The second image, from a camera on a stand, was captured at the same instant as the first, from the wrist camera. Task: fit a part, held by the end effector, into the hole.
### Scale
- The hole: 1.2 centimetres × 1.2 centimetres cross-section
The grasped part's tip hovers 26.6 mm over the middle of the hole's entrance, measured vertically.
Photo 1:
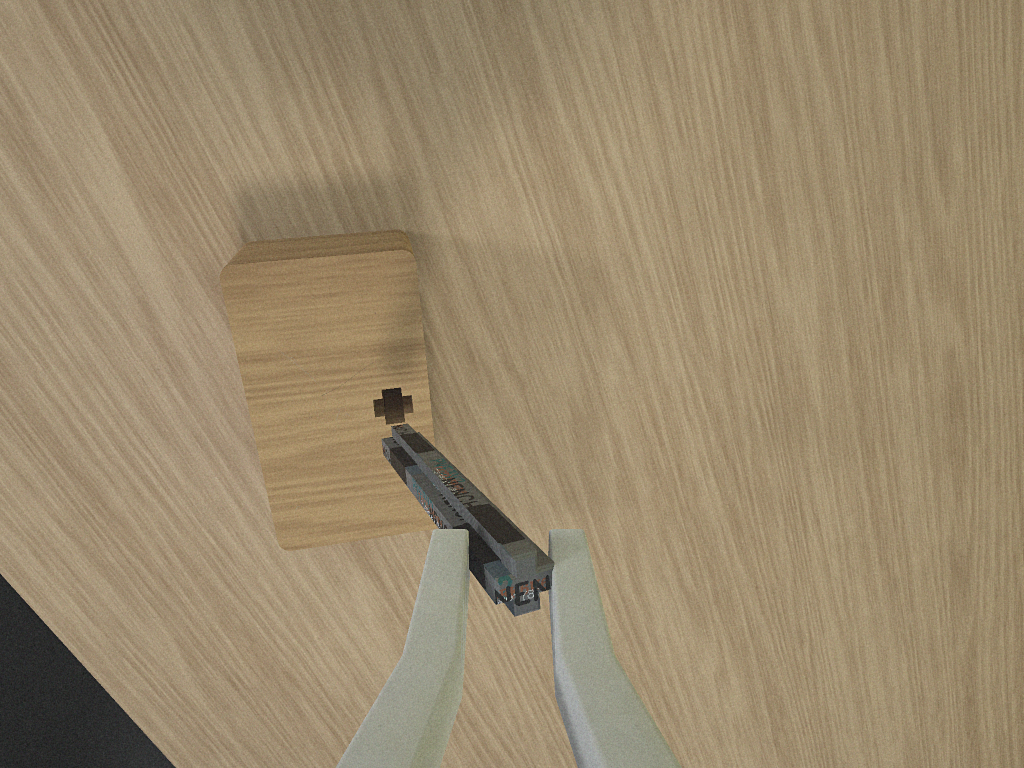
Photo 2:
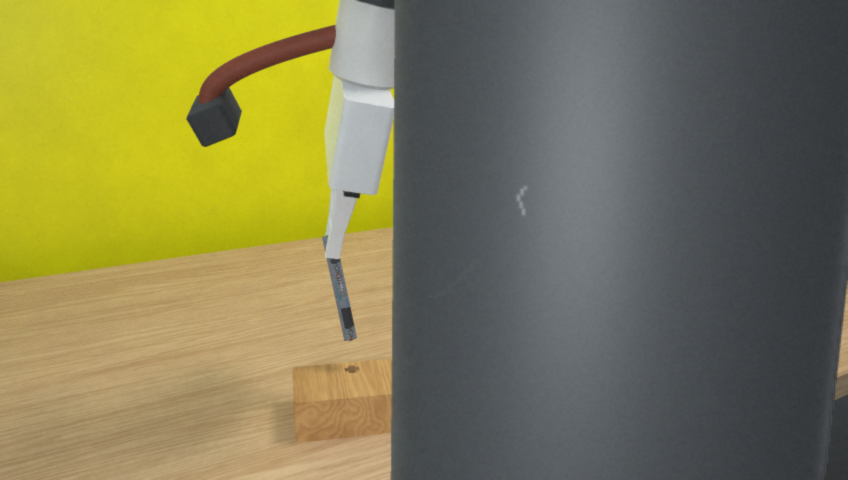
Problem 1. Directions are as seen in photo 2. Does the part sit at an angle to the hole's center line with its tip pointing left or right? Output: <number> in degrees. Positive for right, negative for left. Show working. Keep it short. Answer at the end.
Tip at [350, 339]
50 mm back along its center line: [337, 279]
If it were straight, that would be at [349, 281]
The difference has a component of 12.2 px left
At about 1.28 px/mm, that's 12.2 / 1.28 = 9.5 mm
Its tail end leans asin(9.5 / 50) = 11° that way, so its tip points right
So: 11
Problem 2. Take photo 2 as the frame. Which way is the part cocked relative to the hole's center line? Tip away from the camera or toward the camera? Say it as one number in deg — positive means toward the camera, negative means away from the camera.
11
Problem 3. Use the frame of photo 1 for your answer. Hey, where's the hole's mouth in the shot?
[393, 406]
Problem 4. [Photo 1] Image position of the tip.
[400, 442]
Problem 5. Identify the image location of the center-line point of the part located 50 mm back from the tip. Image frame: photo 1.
[457, 506]
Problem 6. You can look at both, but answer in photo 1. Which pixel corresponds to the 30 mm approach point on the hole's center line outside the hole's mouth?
[397, 451]
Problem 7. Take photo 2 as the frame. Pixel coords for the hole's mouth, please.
[352, 369]
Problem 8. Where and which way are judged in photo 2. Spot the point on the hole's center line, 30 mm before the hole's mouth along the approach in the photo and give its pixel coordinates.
[351, 336]
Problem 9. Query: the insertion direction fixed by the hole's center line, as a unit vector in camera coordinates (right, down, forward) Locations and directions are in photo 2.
[-0.02, 0.95, 0.32]
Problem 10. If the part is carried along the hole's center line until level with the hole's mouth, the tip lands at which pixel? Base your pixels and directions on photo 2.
[351, 368]
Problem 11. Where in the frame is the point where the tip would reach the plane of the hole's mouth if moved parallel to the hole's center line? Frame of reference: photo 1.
[396, 403]
